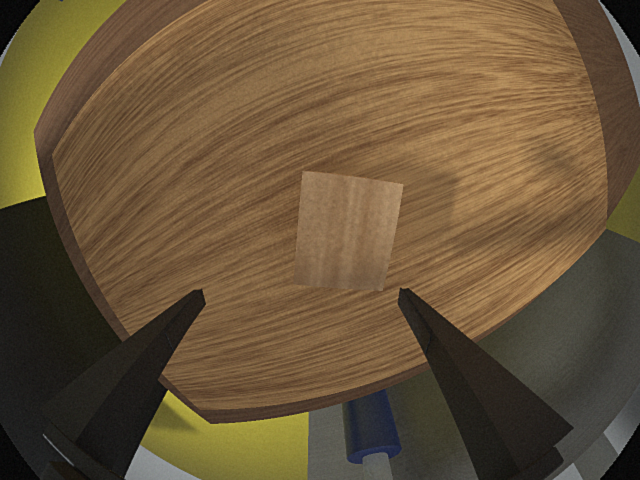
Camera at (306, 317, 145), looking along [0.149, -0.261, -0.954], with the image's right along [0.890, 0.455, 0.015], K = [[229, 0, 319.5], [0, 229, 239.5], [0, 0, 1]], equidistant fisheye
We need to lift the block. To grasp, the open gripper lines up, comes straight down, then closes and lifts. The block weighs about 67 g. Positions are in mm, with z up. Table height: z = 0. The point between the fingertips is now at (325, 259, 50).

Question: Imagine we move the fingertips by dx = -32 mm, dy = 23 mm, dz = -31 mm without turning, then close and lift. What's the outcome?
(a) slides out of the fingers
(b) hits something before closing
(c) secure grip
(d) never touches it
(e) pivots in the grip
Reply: b

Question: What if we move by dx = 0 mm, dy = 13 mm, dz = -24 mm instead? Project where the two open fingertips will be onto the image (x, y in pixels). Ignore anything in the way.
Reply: (226, 259) and (397, 257)

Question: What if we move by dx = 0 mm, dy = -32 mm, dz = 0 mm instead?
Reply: (194, 334) and (365, 340)

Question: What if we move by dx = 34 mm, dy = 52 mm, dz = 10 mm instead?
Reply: (302, 249) and (502, 244)

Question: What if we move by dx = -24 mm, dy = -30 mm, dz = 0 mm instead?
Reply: (163, 313) and (329, 323)

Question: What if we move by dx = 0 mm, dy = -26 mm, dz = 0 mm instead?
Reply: (196, 328) and (371, 332)

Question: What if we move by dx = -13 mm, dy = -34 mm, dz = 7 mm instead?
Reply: (171, 333) and (344, 344)
